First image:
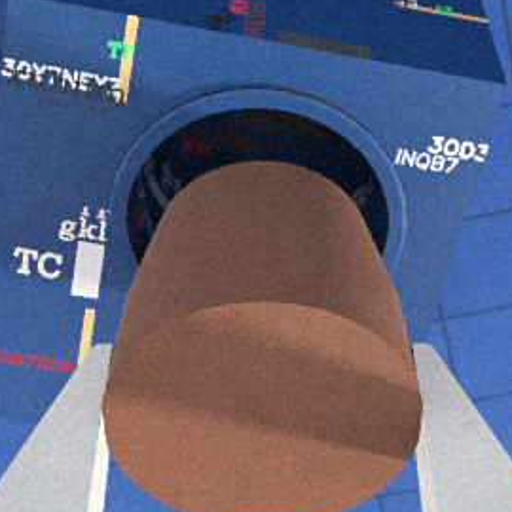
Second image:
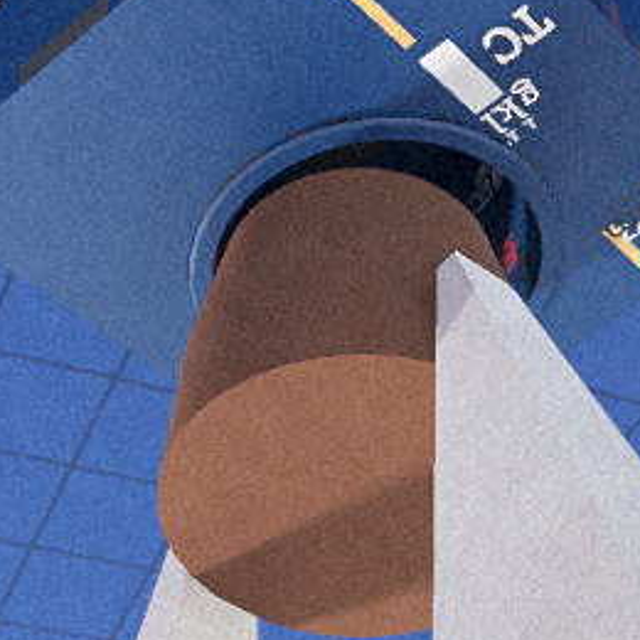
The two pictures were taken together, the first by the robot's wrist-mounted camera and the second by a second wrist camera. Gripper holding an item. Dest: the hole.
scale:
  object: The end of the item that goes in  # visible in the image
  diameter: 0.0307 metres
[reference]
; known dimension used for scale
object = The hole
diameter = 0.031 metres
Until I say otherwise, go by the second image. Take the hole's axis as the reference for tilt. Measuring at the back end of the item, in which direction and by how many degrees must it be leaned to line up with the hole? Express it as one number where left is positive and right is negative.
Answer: -5°
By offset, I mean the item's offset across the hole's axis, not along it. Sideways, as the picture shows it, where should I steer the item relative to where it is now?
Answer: Further right
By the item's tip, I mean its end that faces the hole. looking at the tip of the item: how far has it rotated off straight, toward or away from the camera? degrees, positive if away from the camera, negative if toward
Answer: +3°
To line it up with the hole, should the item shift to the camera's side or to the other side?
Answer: the other side
